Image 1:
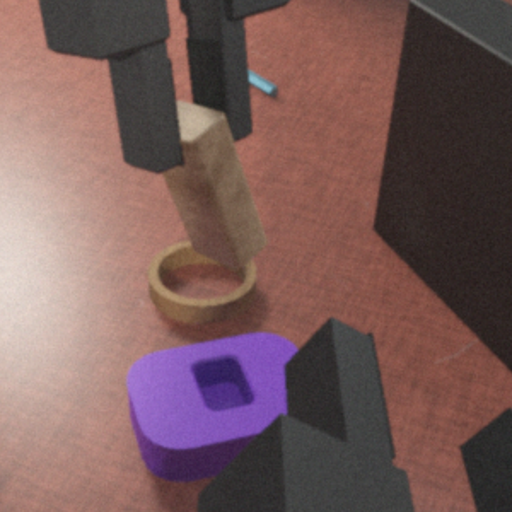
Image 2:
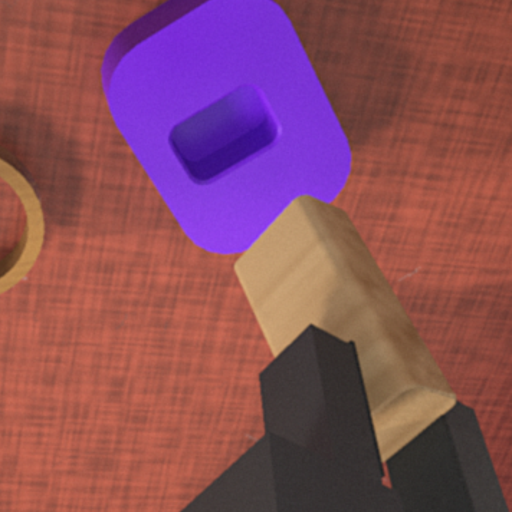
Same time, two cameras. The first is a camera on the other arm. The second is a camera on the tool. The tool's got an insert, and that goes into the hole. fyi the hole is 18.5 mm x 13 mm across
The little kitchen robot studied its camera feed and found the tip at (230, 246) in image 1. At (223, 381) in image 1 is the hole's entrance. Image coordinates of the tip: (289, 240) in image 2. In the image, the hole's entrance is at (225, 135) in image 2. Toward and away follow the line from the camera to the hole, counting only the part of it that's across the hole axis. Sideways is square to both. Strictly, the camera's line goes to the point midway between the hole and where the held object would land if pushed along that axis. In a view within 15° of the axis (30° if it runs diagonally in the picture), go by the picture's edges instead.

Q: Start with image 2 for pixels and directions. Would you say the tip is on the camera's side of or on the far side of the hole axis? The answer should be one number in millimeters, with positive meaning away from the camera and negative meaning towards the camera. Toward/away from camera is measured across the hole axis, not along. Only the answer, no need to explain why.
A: -0.9
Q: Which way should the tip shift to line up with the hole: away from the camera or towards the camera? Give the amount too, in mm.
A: 0.9 mm away
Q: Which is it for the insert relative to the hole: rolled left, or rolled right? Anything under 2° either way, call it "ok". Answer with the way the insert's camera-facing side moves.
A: left
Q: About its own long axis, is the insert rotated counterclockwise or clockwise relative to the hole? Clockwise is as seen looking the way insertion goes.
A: counterclockwise
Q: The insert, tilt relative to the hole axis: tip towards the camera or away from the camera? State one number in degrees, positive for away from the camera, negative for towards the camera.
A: -18
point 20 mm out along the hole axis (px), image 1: (224, 324)
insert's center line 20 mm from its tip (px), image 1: (204, 177)
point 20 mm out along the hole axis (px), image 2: (250, 179)
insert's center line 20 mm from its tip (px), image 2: (342, 342)
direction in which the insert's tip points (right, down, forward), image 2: [-0.26, -0.73, 0.63]
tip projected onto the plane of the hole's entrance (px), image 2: (225, 130)
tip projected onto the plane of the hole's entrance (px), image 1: (226, 382)
